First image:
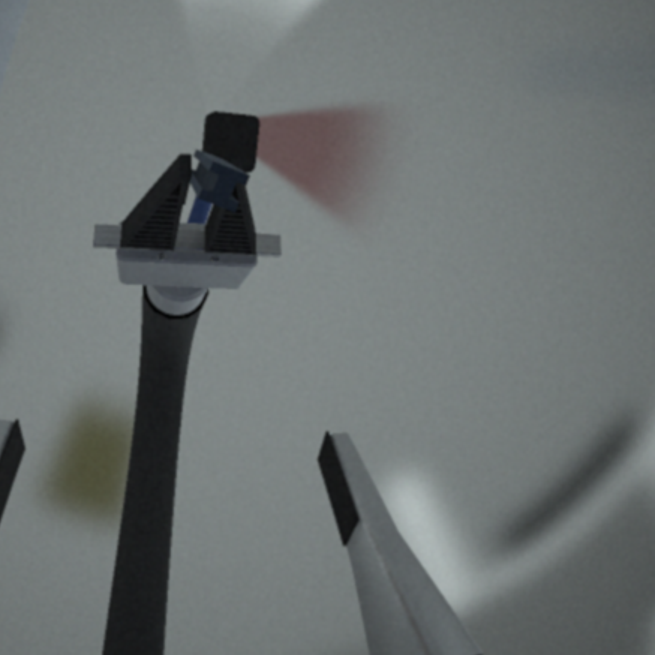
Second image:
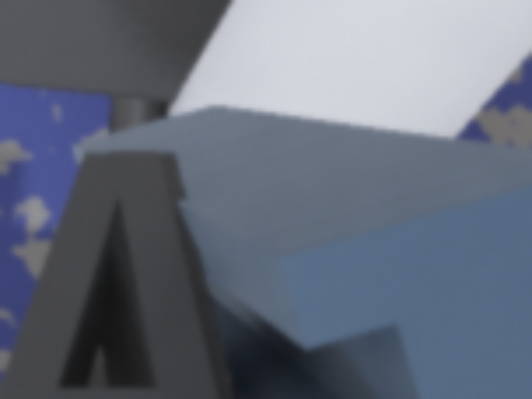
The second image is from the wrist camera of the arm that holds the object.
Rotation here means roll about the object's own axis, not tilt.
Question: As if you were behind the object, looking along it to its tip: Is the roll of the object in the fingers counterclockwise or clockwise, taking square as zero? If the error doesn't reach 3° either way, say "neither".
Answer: Counterclockwise
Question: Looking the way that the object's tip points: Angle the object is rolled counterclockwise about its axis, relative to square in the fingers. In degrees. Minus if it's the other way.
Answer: +16
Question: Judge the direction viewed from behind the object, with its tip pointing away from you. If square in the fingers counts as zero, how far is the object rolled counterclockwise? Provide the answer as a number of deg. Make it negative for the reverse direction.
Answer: +16
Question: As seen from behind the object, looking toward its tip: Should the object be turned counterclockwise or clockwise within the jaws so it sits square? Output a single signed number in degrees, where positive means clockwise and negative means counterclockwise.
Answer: +16
